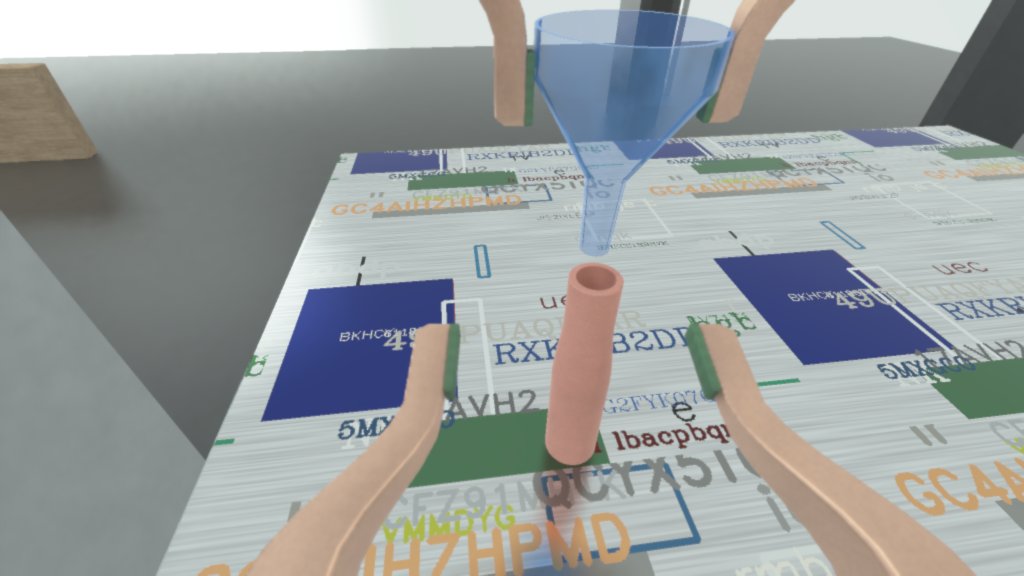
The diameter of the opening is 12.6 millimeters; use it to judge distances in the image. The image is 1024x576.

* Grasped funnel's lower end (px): [594, 248]
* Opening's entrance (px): [596, 277]
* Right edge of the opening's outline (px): [616, 280]
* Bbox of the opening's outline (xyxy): [575, 265, 616, 290]
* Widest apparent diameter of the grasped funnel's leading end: 30 px
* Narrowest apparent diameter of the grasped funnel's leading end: 17 px
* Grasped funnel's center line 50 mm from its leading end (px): [624, 65]
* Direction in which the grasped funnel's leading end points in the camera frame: [-0.01, 0.76, 0.65]
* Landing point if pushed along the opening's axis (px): [590, 275]
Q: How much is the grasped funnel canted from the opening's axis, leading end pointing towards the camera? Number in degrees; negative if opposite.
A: -1.4
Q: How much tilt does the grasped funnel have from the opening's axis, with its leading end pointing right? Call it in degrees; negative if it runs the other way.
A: -0.9
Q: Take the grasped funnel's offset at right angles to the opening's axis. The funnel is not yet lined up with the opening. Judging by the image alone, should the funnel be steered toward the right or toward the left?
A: Toward the right
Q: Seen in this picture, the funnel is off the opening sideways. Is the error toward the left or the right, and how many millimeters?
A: Toward the left, 2 mm
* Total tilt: 1.7 degrees
